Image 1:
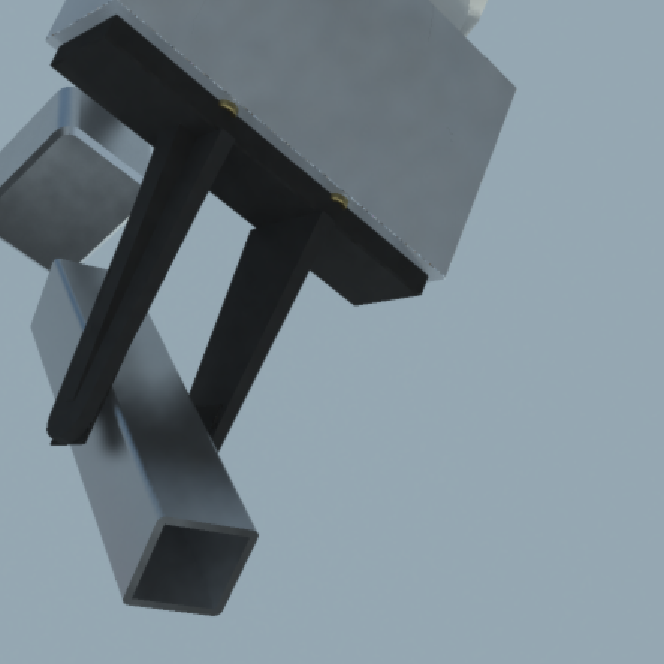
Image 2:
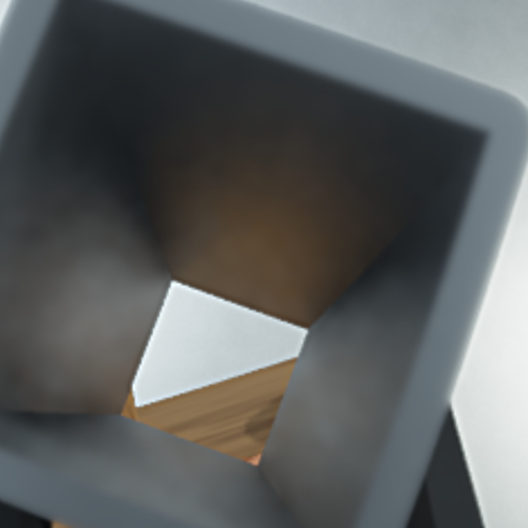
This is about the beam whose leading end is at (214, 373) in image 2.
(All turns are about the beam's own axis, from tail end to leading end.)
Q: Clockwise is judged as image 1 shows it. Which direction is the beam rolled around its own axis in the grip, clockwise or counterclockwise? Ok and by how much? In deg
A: Counterclockwise, 20.9 degrees
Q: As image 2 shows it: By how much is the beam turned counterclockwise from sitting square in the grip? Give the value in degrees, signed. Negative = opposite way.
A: -20.9
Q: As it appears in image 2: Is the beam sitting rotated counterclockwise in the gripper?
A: No
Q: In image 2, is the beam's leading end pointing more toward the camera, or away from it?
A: Away
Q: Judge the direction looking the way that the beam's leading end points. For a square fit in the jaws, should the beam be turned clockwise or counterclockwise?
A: Counterclockwise
